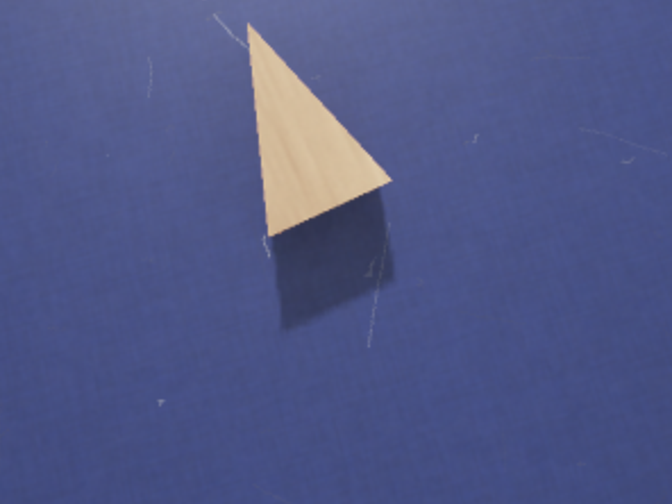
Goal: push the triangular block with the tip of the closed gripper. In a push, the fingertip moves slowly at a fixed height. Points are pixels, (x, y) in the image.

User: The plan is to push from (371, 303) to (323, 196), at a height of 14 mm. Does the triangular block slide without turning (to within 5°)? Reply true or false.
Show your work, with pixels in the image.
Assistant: In the image, it goes mostly up.
The center of mass is at (301, 149).
The push's line passes through the center of mass.
Pushing up, through the center of mass, slides it with almost no turn.
Answer: true
